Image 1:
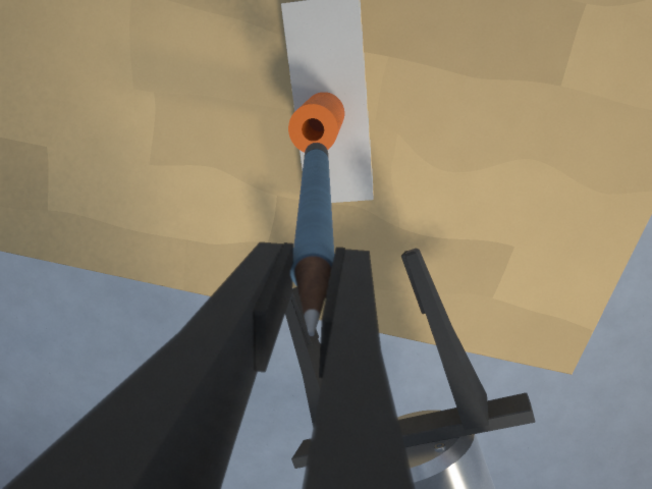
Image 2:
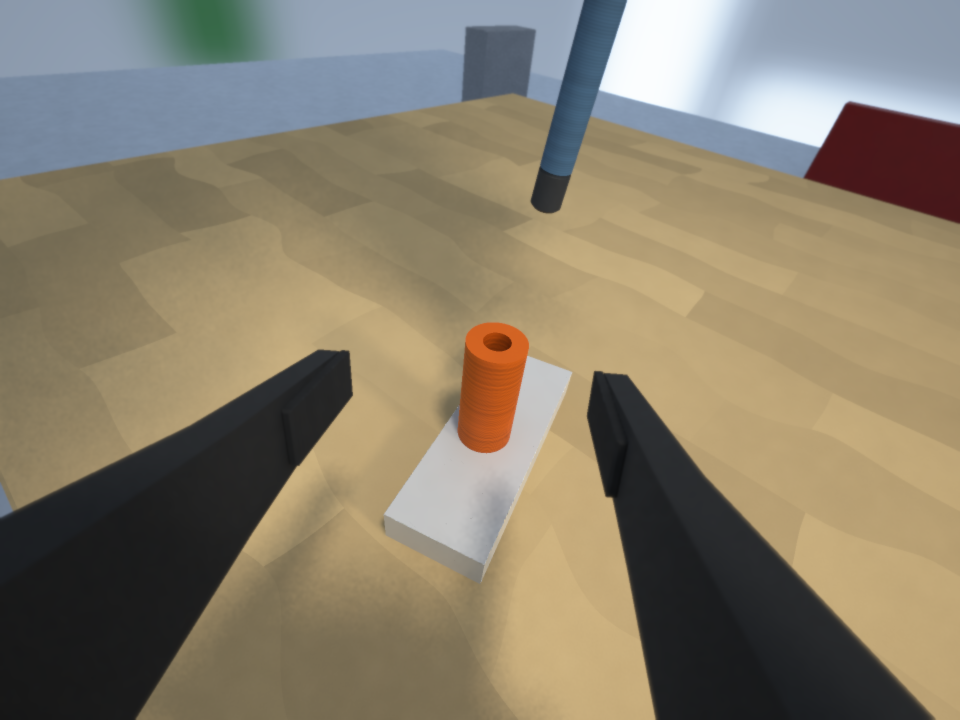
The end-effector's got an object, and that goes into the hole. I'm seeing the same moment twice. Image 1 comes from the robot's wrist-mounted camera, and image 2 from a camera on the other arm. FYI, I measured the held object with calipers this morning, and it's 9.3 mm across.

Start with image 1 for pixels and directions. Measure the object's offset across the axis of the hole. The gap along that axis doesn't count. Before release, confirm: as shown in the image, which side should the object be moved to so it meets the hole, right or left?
Left
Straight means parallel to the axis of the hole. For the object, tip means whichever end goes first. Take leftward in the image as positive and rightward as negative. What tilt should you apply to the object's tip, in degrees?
-6°
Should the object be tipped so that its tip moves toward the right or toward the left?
Its tip should move toward the right.
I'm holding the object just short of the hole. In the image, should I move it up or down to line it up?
down
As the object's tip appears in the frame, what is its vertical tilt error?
Tip tilted up
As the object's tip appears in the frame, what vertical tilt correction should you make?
Tip tilted down
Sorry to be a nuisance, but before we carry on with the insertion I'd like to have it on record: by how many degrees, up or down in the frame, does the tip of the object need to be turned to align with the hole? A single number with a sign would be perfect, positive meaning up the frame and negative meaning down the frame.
-2°
